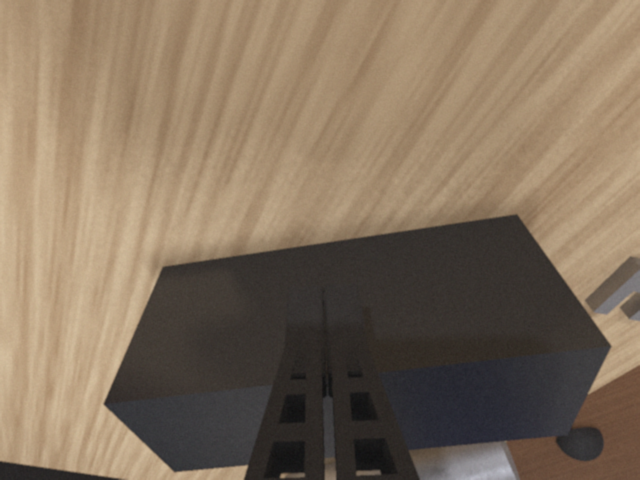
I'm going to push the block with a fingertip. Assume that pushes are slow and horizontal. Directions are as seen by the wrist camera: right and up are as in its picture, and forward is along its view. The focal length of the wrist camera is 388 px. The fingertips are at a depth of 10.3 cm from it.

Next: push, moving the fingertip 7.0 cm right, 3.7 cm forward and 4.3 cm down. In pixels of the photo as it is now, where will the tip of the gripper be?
[518, 401]

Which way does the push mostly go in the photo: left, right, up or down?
right

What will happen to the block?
It slides, and turns clockwise by about 25° (seen from above).

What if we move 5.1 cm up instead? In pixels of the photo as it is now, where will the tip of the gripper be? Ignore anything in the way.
[324, 106]

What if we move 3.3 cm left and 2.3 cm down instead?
[201, 384]

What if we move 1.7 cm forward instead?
[323, 289]

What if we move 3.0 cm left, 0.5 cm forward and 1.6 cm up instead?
[217, 236]

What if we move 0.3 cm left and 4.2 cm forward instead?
[316, 280]

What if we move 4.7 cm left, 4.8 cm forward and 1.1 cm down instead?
[202, 306]
